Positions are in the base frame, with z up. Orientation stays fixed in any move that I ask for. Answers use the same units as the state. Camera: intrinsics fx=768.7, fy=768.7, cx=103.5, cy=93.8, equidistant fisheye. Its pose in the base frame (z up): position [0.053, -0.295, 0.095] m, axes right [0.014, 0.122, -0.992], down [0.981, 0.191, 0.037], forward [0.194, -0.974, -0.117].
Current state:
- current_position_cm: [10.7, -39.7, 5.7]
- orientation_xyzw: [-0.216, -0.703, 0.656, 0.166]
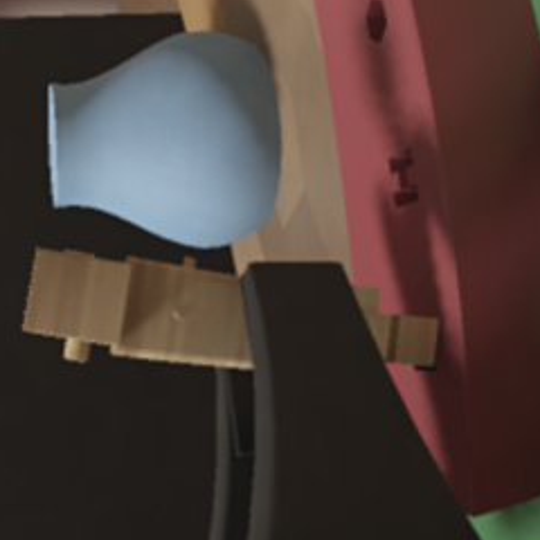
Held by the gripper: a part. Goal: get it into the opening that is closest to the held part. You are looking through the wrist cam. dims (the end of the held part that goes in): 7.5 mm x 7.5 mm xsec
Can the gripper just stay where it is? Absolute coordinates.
[10.7, -39.7, 5.7]
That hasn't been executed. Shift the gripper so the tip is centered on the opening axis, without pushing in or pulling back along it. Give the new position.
[11.0, -40.1, 5.7]
